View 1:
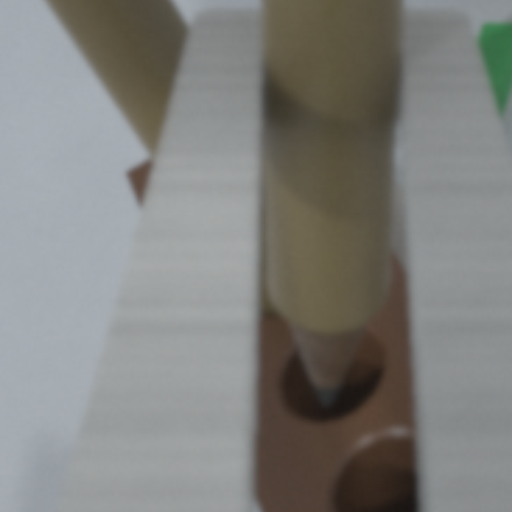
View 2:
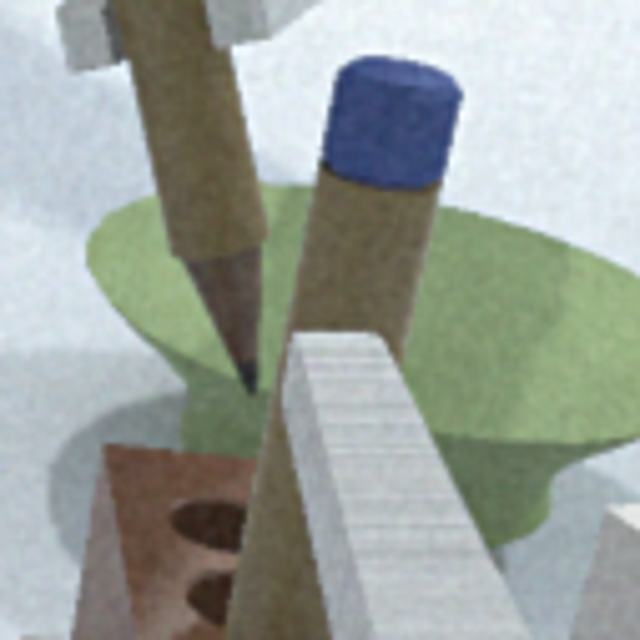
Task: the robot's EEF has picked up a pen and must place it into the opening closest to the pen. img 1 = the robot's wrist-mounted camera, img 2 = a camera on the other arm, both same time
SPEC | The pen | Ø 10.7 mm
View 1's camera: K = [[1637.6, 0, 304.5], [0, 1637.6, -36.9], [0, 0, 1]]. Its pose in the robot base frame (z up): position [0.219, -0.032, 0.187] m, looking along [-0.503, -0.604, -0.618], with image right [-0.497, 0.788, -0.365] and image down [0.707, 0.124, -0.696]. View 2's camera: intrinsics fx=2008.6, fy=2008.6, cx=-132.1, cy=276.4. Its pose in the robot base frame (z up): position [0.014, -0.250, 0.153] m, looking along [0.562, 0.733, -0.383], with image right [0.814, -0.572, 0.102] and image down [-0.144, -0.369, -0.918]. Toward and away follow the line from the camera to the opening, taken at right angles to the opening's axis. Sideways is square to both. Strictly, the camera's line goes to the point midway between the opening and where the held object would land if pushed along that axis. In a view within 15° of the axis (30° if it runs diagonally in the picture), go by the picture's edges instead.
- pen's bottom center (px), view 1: [326, 401]
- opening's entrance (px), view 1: [387, 486]
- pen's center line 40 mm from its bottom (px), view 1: [331, 101]
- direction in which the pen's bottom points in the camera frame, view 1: [0.00, 0.77, 0.64]
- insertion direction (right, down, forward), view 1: [0.36, 0.70, 0.62]
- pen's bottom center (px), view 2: [252, 393]
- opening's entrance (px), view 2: [224, 523]
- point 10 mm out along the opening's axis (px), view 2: [239, 444]
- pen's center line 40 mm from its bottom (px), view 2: [175, 39]
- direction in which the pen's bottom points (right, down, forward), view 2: [0.25, 0.93, 0.26]
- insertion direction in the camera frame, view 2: [-0.10, 0.92, 0.38]
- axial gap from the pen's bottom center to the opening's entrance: 16 mm
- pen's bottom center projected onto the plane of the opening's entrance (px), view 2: [227, 524]
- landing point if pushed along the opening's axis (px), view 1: [384, 487]
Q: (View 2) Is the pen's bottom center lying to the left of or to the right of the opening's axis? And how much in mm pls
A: 0 mm
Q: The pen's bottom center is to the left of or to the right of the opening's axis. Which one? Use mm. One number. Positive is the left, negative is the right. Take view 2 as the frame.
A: 0
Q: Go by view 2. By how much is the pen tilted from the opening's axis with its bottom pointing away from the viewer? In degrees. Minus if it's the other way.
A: -1
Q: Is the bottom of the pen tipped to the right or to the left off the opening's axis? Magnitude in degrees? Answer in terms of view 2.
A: right, 21°
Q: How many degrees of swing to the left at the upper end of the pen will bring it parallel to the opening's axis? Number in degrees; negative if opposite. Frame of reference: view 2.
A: -21
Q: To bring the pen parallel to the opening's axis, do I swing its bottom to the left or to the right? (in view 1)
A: right
